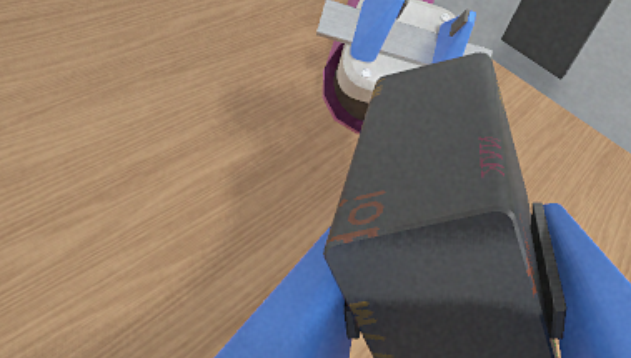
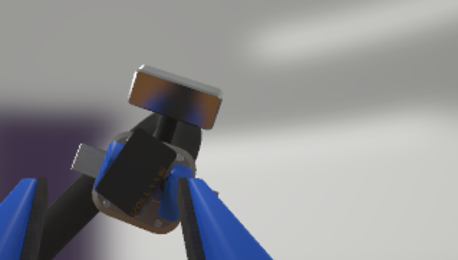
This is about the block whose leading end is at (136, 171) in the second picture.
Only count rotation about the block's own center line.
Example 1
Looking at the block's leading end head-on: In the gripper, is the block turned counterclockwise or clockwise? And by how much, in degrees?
clockwise, 15 degrees
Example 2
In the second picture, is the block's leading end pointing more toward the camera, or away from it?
toward
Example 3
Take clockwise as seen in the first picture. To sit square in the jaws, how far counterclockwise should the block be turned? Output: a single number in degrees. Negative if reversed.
-15
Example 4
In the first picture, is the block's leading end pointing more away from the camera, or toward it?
away
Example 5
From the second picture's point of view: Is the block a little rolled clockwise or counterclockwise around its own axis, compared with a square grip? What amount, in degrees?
clockwise, 15 degrees
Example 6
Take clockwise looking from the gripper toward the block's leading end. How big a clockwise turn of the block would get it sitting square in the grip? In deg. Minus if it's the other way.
15
